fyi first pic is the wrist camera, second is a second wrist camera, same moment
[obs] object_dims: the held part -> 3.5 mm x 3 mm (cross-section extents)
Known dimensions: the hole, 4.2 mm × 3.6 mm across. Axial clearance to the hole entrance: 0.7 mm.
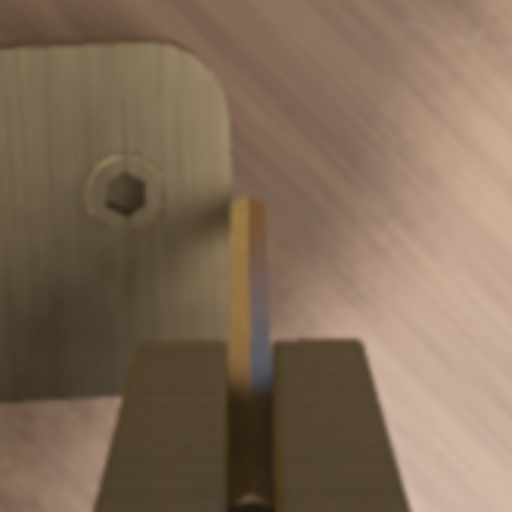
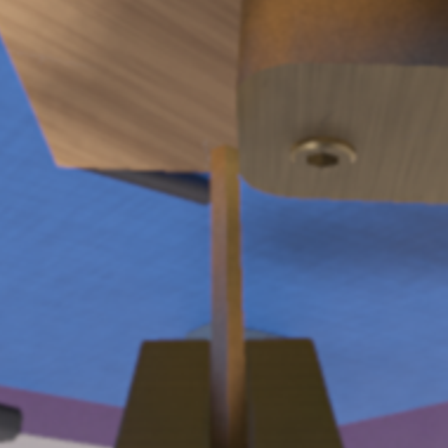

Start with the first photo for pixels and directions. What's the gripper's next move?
Swing the held part's rear end 3 degrees right and 20 degrees up in the image, pivoting on its tip. Shift the held part 10.8 mm left and 1.6 mm up in the image. Then slide it straight in.
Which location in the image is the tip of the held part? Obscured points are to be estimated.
(248, 211)
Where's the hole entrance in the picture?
(125, 194)
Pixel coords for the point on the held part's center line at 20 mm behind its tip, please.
(249, 345)
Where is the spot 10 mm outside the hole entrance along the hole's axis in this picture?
(122, 213)
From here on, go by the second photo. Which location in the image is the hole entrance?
(322, 160)
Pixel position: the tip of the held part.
(225, 154)
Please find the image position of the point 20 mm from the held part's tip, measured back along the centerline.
(226, 301)
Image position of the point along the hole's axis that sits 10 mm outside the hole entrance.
(321, 244)
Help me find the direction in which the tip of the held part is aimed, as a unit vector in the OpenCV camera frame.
[-0.01, -0.68, 0.73]
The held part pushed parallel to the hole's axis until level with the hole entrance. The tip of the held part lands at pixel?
(225, 148)
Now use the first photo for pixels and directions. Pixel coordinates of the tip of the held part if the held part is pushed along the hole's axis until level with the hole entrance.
(247, 210)
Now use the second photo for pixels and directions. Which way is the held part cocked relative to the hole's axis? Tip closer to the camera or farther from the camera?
Farther
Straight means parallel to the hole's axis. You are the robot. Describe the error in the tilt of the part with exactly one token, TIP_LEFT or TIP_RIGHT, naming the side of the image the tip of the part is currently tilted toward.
TIP_LEFT
